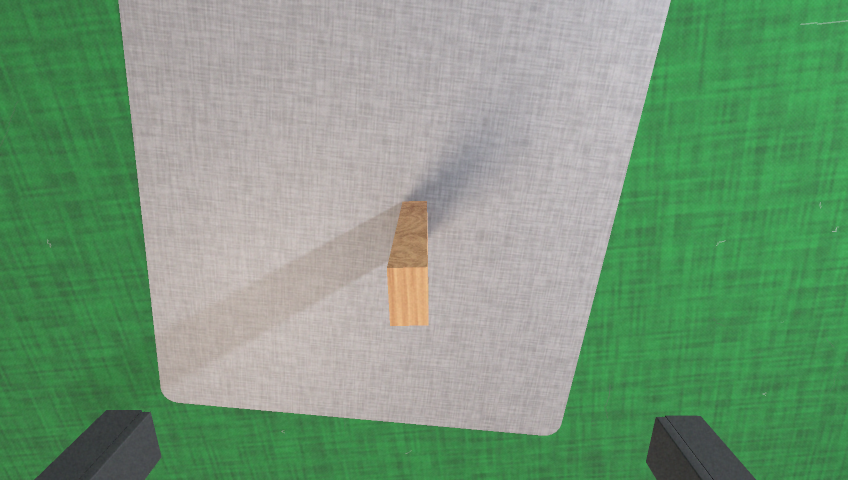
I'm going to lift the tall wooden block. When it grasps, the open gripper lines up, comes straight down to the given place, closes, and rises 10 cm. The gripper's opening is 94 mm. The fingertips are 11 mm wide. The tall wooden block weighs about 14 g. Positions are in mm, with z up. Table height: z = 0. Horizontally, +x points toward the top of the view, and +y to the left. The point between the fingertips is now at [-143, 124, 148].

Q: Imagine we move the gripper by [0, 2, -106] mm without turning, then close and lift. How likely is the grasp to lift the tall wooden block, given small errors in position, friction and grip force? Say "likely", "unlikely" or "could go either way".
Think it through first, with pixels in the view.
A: Open fingertips: [301, 249] and [520, 251]
Their height above the table: 43 mm
Way in: clear.
The fingers overlap it by 49 mm from their tips.
Width at the pads: 12 mm
Once gripped, the pads press on it head-on.
Weight: about 14 g
Center of mass: [412, 249], 2 mm horizontally from the middle of where it's gripped
The pads can hold that.
Answer: likely

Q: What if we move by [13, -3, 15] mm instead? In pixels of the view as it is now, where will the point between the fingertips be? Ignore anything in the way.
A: [415, 440]

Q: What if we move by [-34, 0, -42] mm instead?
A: [411, 420]
